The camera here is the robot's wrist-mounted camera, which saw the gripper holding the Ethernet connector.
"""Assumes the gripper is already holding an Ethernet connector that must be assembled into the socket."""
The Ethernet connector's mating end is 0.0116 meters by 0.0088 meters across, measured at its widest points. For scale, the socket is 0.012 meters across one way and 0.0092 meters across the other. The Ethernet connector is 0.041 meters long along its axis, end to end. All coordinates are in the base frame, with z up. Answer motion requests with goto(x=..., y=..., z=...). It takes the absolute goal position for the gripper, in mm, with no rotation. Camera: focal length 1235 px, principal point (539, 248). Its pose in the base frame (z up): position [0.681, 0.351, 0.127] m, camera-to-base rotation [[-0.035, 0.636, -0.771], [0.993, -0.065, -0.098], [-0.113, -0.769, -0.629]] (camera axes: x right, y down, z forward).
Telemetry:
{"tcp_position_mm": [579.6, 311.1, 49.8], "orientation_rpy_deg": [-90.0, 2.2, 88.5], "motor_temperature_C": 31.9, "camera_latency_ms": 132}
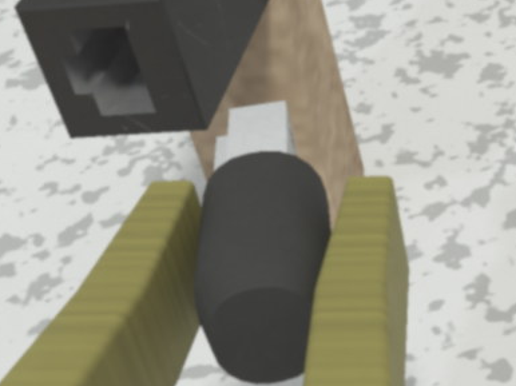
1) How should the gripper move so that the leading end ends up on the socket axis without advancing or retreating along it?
goto(x=579.1, y=293.2, z=59.1)
